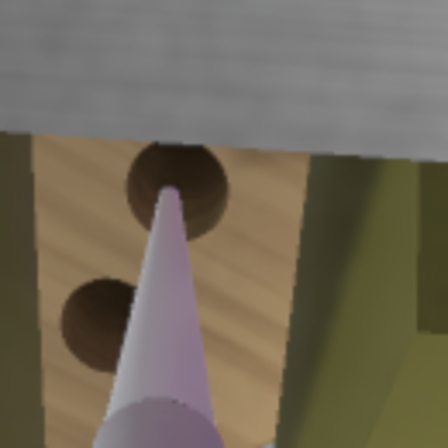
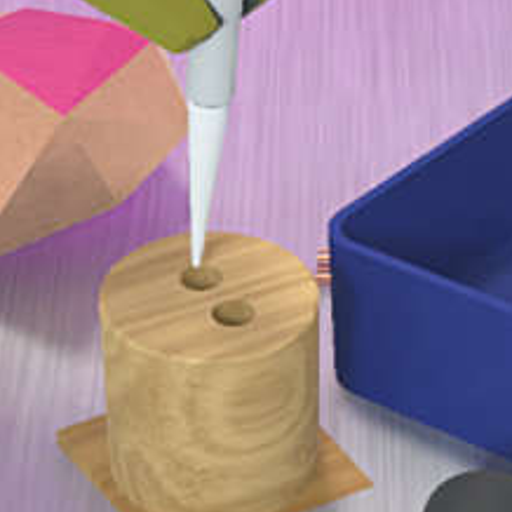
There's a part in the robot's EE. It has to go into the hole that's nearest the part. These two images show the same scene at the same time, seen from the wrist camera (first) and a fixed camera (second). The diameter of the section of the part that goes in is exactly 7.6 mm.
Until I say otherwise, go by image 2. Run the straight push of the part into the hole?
Not yet. Tilt the part's back end 5.3° to the left, pivoting on its leading end. Shift the part 0.7 mm to the right. Then guide it straight in.
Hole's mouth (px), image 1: (177, 190)
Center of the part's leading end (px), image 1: (169, 196)
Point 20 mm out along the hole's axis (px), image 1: (159, 292)
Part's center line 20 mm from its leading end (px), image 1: (164, 324)
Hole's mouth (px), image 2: (200, 277)
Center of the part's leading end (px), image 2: (196, 263)
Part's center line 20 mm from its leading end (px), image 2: (203, 174)
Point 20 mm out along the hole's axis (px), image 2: (197, 188)
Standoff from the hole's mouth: 3.2 mm
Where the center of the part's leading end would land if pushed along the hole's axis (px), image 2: (196, 277)
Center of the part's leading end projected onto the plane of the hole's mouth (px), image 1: (172, 182)
